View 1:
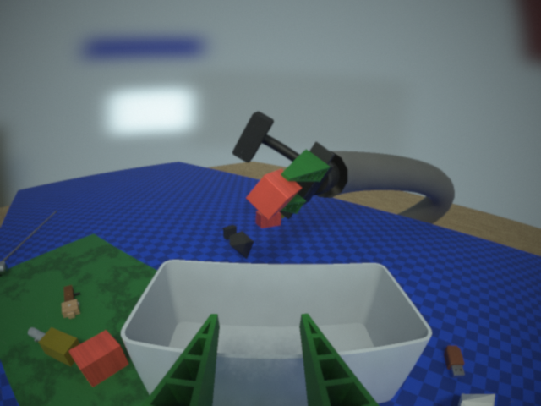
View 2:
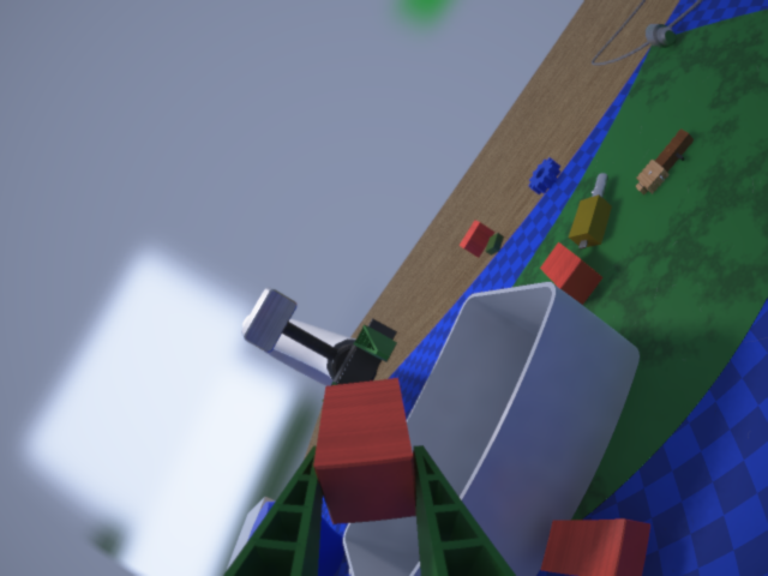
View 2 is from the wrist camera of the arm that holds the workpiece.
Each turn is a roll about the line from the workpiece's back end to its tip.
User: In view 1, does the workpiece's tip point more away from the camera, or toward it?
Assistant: toward
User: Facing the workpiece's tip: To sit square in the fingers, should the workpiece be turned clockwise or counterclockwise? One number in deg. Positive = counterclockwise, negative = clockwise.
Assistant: +7
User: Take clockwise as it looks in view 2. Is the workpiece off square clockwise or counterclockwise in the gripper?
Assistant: counterclockwise
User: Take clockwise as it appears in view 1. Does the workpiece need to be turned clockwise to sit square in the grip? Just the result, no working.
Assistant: no
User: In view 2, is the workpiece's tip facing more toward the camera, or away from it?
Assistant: away
